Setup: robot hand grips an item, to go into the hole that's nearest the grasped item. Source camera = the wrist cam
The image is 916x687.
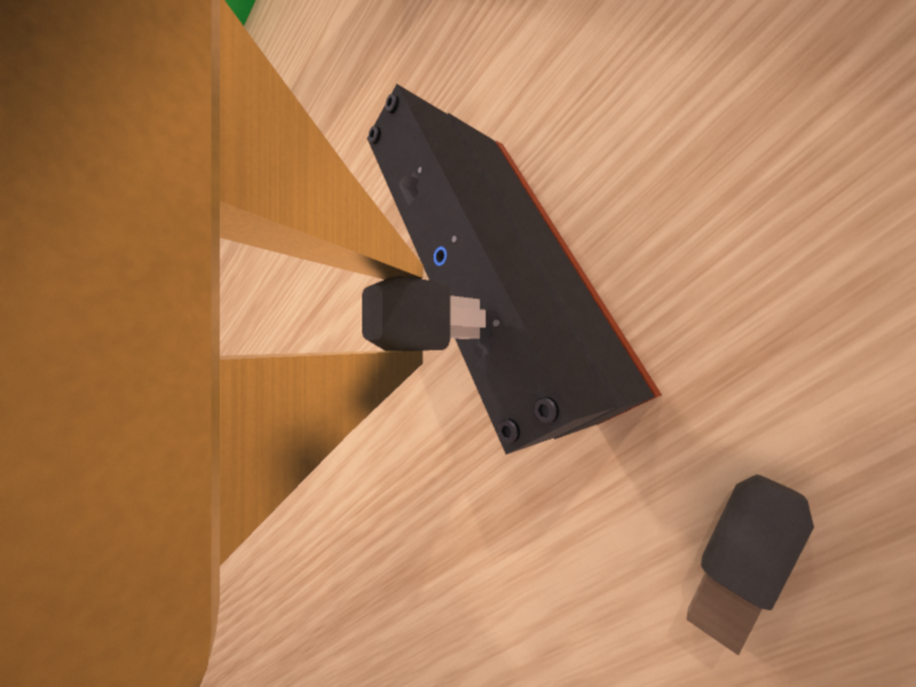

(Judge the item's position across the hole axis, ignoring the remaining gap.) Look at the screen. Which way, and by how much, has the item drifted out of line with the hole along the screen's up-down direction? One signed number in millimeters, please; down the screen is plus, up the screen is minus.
-6 mm
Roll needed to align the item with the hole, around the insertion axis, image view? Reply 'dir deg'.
ccw 32
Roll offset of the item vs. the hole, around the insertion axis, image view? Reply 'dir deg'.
cw 32
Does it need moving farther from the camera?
Yes.
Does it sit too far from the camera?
No.
